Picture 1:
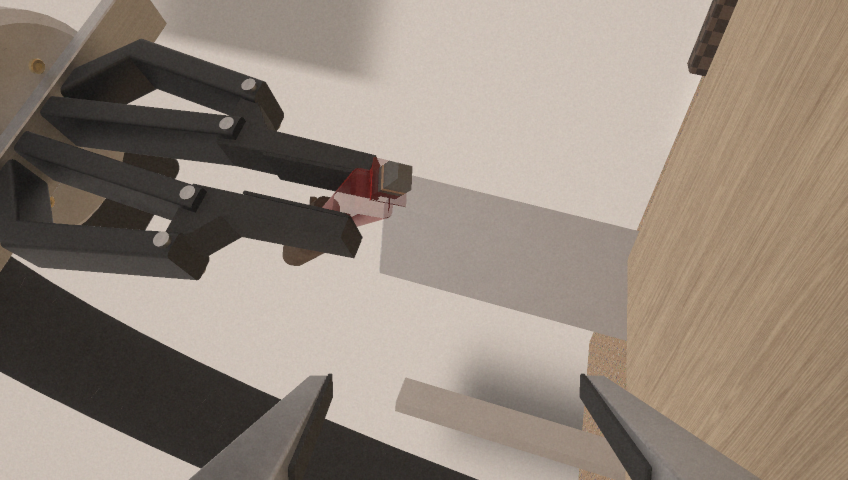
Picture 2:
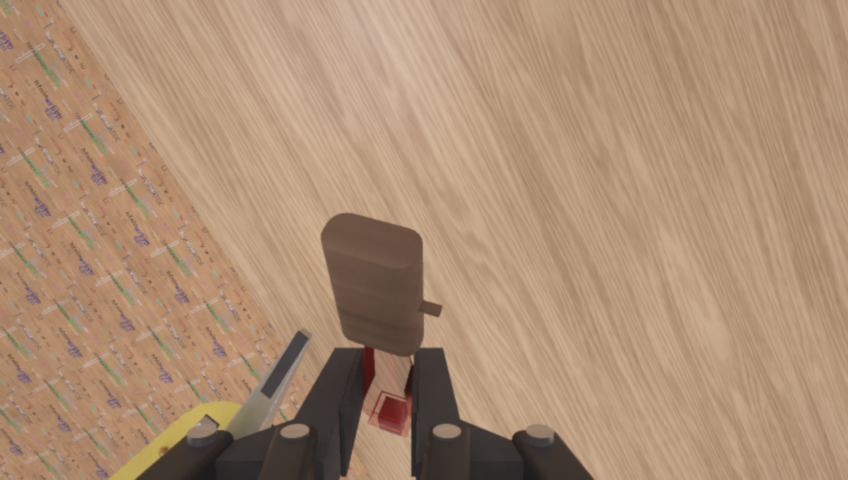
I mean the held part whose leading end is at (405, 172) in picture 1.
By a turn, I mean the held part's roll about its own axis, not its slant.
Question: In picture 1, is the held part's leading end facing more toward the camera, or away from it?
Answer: toward
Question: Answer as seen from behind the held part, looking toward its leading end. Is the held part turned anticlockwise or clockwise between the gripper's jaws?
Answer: clockwise
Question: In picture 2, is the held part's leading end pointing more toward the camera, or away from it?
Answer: away
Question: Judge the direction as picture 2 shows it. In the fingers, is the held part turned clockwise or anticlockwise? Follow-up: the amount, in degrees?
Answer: clockwise, 19.3°
